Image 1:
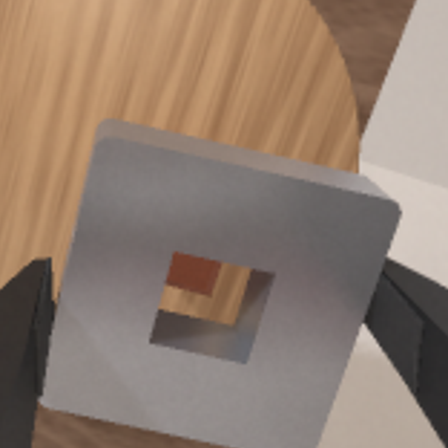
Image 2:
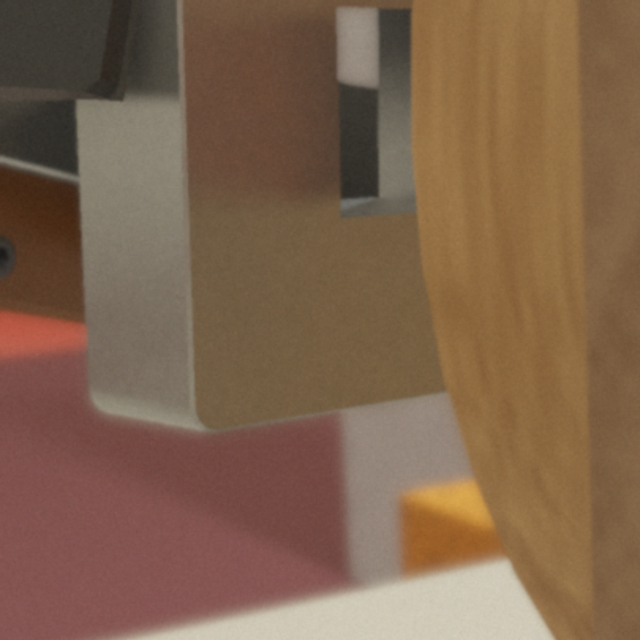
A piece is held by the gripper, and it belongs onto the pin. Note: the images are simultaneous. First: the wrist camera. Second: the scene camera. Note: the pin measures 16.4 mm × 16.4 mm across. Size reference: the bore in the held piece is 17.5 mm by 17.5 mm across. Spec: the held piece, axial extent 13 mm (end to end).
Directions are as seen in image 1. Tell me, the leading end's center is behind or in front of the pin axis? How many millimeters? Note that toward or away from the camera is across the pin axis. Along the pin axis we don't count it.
behind, 1.5 mm
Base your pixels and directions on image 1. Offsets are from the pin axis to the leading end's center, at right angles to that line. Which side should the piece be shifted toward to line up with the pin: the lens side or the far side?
the lens side
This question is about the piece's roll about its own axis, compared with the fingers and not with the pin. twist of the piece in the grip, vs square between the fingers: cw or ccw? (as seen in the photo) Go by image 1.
cw
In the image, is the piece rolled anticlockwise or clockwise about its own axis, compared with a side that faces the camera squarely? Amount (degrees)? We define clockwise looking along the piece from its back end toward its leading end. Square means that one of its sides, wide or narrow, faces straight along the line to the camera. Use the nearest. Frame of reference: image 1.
clockwise, 30°
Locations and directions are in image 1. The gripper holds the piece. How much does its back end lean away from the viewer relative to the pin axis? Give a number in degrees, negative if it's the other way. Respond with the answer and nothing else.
0
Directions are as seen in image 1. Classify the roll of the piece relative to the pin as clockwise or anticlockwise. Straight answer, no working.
anticlockwise
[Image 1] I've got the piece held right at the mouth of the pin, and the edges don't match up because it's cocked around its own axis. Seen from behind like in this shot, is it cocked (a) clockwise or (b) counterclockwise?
b
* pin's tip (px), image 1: (185, 254)
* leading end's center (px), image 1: (201, 274)
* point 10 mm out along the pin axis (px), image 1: (190, 277)
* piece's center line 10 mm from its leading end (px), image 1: (208, 300)
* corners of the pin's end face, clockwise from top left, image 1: (164, 217), (225, 234), (205, 290), (146, 274)
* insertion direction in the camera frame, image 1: [0.03, -0.26, 0.97]
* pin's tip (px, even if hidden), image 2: (491, 110)
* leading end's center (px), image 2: (412, 111)
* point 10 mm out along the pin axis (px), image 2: (408, 105)
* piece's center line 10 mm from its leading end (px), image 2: (333, 106)
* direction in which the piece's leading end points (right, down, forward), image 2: [0.80, 0.16, -0.58]
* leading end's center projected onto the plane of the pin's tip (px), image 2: (471, 115)
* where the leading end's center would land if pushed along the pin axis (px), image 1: (196, 259)
